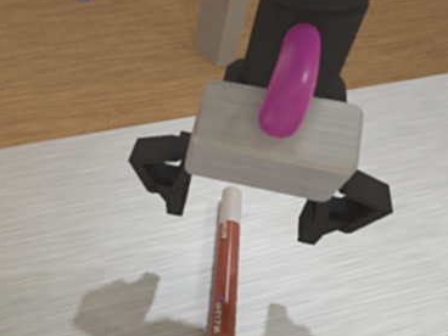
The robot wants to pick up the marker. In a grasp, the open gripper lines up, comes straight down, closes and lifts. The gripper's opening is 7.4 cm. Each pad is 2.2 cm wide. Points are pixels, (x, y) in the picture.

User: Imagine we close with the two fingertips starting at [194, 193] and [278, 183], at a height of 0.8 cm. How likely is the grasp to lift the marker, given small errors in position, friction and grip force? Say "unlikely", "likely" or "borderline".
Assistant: borderline
